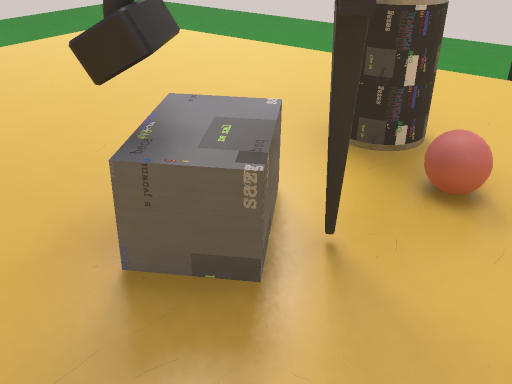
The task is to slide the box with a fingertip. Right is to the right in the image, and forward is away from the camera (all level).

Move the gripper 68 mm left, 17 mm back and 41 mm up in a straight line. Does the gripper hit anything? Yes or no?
Yes
